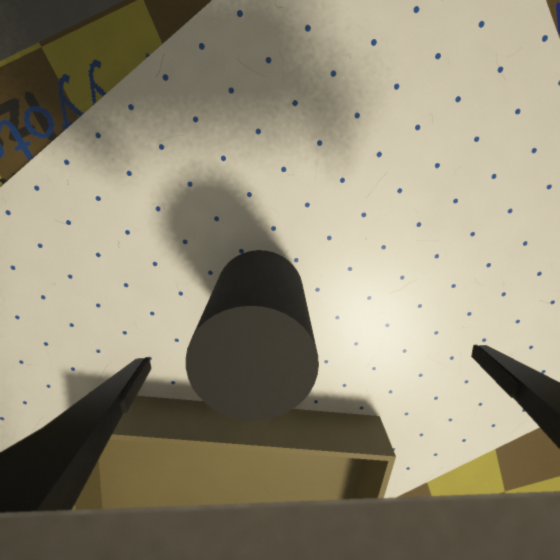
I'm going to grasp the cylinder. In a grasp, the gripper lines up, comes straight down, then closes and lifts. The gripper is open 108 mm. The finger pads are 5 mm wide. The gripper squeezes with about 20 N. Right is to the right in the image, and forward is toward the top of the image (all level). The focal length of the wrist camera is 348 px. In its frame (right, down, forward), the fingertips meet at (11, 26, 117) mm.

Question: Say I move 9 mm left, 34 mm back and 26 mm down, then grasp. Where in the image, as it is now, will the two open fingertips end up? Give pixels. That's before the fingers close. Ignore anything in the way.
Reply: (160, 395) and (406, 385)

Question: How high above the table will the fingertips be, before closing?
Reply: 76 mm

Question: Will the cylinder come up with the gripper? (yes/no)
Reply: no
